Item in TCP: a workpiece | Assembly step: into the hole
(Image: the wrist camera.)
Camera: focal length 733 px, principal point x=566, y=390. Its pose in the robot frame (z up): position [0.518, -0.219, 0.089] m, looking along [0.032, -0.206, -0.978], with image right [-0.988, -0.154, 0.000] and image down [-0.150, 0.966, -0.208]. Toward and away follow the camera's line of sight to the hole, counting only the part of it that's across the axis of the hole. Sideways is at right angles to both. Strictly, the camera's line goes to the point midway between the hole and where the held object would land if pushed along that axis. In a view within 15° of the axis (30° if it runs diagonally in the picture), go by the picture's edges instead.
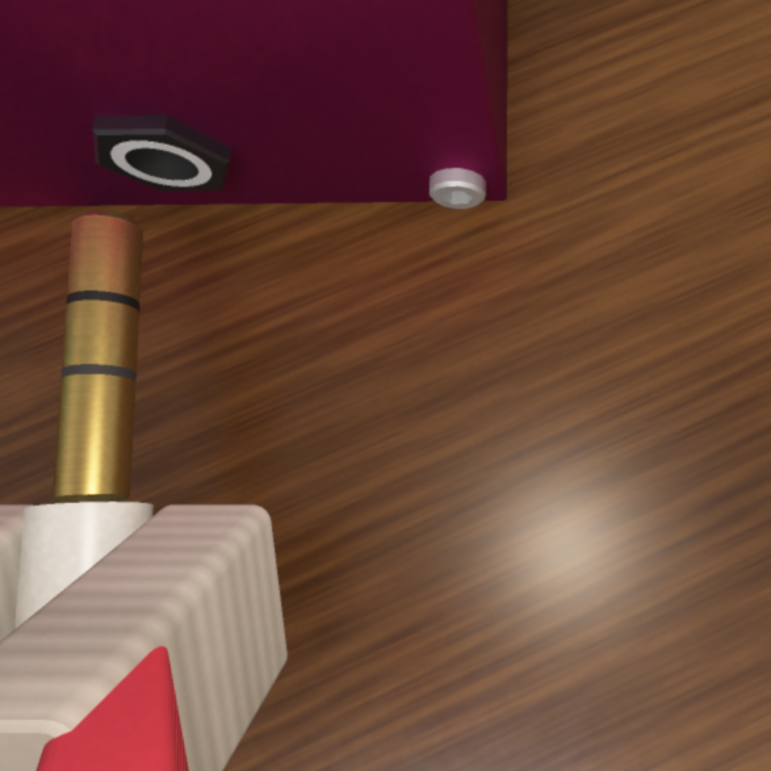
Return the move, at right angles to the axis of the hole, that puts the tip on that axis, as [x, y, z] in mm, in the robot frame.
[-4.2, -0.7, -1.2]
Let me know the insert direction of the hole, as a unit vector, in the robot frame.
[0.17, -0.99, 0.00]
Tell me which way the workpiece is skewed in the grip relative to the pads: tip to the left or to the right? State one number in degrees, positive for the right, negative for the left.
-4
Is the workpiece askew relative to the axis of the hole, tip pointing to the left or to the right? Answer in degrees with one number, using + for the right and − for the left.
-3
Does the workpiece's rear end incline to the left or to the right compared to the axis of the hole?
Right
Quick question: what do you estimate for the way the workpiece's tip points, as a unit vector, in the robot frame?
[0.22, -0.97, 0.00]
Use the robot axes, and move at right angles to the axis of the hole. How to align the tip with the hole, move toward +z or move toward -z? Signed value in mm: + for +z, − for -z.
-1.2
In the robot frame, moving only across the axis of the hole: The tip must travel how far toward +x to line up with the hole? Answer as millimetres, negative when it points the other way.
-4.2
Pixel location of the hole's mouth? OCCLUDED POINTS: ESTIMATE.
x=162, y=164
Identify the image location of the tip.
x=109, y=220
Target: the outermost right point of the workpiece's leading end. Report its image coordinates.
x=133, y=223
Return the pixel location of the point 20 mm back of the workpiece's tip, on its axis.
x=97, y=406
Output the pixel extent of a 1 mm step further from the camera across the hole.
4.1
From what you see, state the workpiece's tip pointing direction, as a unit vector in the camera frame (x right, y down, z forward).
[-0.07, -0.98, 0.21]
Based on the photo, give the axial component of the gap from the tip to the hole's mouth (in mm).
7.0
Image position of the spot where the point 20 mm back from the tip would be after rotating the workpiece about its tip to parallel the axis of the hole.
x=85, y=406
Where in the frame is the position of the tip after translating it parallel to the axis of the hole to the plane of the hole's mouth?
x=116, y=159
